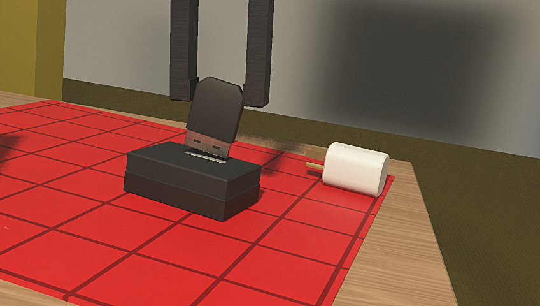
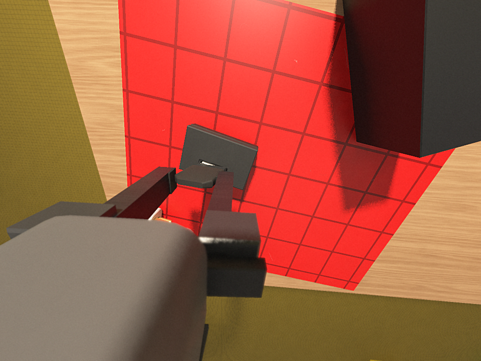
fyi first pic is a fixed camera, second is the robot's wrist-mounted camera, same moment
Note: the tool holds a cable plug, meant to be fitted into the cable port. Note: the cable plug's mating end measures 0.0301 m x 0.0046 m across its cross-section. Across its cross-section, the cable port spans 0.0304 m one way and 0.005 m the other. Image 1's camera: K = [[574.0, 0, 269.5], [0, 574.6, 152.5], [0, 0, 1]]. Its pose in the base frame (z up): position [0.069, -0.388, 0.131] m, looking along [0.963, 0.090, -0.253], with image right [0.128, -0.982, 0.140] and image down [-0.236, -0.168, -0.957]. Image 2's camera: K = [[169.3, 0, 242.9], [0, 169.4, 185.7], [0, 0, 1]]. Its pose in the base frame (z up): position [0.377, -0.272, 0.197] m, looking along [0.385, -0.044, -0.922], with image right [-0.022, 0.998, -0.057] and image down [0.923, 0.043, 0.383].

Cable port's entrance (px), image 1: x=204, y=157
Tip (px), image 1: x=205, y=151
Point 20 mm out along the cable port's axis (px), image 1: x=208, y=127
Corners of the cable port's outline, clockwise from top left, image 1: x=183, y=152, x=187, y=151, x=226, y=161, x=223, y=163
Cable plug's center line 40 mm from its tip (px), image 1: x=220, y=93
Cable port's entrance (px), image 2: x=213, y=166
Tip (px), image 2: x=212, y=167
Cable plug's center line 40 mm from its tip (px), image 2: x=194, y=180
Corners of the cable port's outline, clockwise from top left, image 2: x=199, y=159, x=227, y=168, x=226, y=173, x=198, y=163
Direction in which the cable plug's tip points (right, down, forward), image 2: [0.19, -0.36, 0.91]
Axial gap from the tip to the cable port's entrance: 4 mm
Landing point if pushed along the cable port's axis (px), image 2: x=212, y=166
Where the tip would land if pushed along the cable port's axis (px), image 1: x=205, y=157
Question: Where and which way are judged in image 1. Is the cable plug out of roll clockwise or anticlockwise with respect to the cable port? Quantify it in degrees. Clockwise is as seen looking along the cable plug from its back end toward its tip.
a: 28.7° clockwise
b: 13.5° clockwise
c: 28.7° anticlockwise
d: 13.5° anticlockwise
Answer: d
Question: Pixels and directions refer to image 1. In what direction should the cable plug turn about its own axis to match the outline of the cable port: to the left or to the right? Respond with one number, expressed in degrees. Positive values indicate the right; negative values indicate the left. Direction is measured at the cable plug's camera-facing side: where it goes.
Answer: -13.5
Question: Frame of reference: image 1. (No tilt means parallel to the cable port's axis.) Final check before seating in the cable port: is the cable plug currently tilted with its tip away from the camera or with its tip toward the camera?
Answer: It is tilted with its tip 2.2° away from the camera.
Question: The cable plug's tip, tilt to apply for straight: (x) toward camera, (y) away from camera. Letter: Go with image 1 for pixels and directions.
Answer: x
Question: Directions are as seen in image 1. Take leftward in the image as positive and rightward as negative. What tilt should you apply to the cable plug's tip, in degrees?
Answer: -7.6°
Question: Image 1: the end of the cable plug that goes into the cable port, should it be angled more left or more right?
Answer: right
